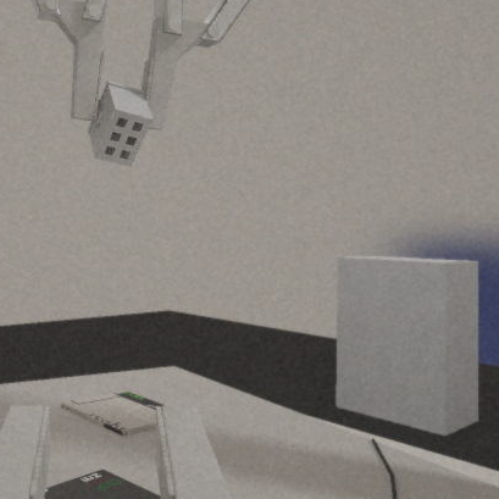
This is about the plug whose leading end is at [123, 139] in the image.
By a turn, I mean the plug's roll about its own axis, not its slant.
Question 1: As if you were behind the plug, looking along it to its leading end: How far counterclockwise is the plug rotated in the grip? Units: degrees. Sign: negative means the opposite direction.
9

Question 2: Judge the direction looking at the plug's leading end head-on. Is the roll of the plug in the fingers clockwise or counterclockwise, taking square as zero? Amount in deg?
9° clockwise

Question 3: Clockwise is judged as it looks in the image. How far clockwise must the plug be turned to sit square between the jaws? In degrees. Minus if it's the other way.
-9

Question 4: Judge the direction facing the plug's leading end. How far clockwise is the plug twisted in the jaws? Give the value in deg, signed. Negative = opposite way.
9
